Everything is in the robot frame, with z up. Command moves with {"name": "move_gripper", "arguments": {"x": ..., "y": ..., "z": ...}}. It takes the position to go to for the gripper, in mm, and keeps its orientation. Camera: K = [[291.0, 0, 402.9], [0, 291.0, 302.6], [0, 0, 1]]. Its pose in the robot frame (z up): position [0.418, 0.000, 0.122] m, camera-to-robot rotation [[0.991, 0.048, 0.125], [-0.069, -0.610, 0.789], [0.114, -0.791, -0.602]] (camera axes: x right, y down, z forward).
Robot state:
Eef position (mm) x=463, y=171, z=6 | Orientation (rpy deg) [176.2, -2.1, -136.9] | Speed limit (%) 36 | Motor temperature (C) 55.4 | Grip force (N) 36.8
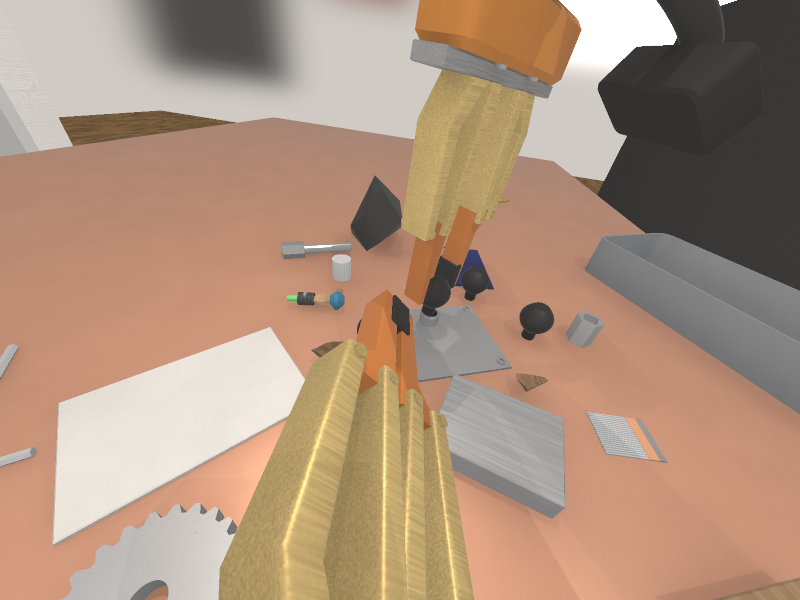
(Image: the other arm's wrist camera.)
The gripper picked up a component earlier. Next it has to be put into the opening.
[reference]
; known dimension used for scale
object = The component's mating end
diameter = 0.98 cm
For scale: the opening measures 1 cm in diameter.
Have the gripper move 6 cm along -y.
{"name": "move_gripper", "arguments": {"x": 463, "y": 111, "z": 6}}
